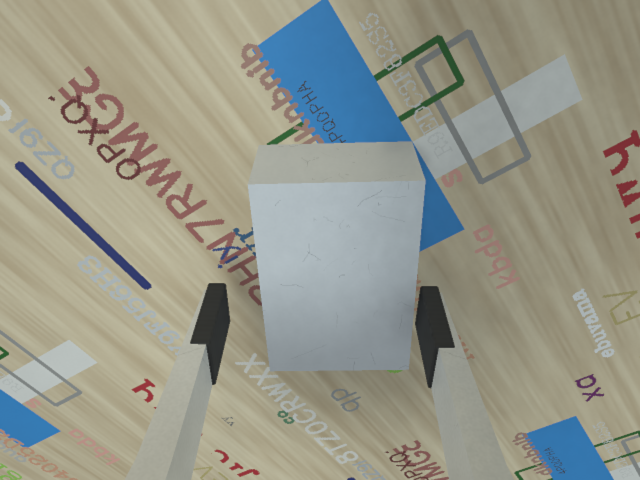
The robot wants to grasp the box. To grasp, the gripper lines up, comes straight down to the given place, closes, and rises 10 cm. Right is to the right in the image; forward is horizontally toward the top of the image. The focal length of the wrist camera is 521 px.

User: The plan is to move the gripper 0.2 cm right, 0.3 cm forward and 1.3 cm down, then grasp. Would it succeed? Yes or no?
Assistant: Yes
